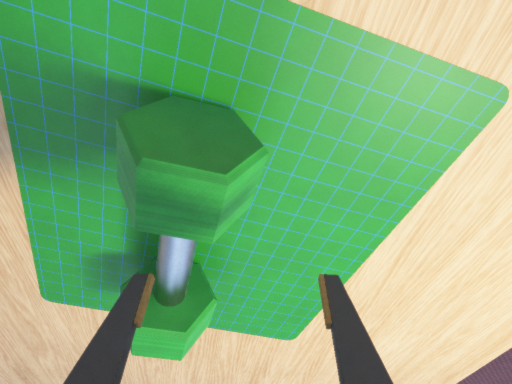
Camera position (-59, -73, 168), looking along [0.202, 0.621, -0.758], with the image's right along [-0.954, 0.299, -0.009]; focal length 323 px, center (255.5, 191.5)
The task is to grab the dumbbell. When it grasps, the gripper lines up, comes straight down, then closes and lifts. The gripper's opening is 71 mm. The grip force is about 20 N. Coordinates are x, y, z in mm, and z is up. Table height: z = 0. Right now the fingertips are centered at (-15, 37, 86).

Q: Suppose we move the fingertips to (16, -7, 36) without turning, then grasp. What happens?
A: A finger hits the dumbbell on the way in.

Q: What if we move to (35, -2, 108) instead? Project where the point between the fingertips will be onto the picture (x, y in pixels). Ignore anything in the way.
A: (54, 289)

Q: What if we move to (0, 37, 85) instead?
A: (203, 279)
